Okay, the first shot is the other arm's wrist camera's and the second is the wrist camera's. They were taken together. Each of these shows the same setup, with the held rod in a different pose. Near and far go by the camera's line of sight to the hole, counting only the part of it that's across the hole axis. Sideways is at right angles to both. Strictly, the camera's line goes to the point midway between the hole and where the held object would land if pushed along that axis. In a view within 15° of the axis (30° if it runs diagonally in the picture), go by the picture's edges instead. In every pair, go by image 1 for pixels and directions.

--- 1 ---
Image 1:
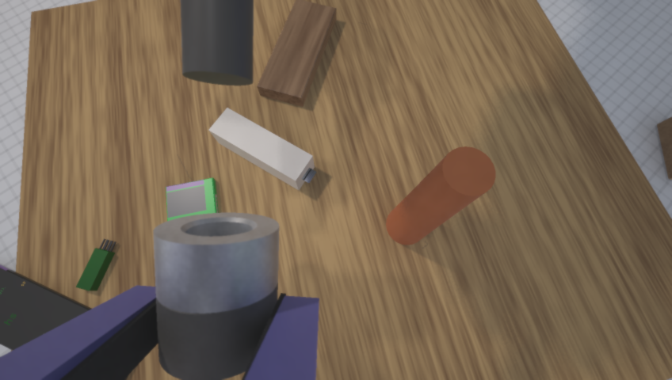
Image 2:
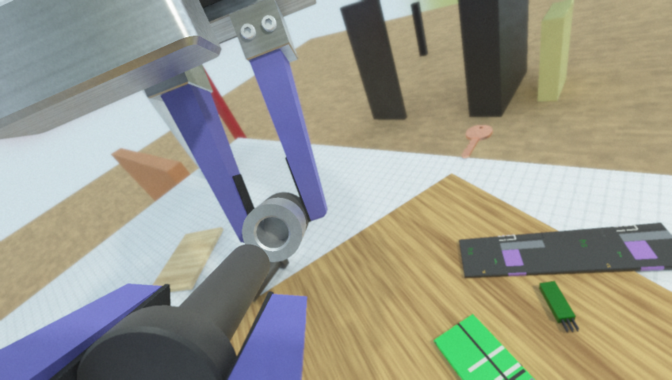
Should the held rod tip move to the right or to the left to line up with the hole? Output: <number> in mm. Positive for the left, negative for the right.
0.0

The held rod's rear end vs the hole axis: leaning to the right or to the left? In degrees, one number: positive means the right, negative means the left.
0.0

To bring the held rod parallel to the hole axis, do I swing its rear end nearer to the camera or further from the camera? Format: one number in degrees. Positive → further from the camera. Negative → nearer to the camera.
0.0

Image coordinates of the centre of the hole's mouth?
[220, 225]

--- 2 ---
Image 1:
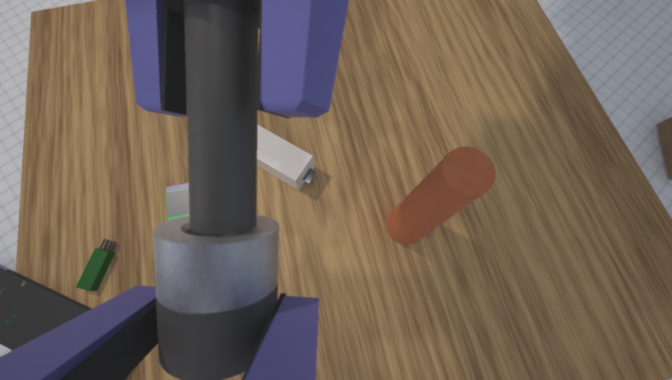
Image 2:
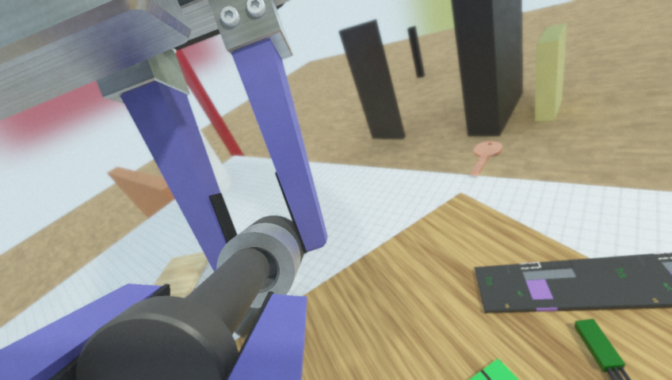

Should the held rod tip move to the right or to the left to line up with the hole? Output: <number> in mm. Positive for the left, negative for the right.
0.7

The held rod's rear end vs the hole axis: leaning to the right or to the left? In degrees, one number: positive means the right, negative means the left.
0.0

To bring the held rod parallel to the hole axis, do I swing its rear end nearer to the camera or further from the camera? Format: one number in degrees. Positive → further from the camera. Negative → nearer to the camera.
0.0

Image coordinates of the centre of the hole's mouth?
[220, 225]

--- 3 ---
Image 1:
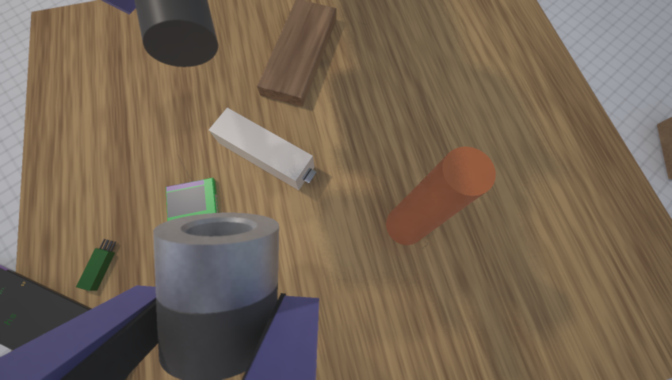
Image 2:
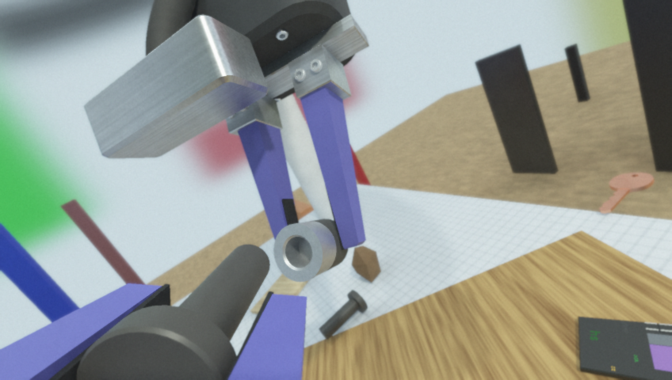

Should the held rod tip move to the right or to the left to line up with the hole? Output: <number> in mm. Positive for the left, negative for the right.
-5.7

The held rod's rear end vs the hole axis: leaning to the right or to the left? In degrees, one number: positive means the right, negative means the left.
-9.7

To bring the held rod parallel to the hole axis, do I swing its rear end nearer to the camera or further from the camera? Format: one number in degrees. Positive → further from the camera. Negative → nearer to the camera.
-24.4

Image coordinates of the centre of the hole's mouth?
[220, 225]

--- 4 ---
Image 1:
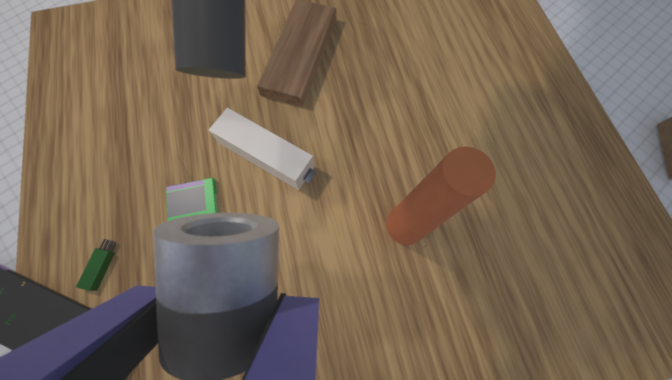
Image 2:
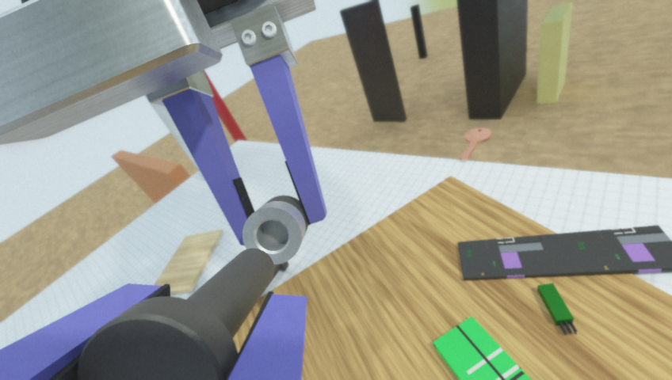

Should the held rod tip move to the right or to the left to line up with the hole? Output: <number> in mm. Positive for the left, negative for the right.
-1.2

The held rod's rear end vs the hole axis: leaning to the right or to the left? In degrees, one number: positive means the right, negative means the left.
-0.9

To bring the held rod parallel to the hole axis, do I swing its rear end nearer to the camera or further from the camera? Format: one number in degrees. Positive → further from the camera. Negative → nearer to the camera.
3.4

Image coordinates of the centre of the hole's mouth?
[220, 225]
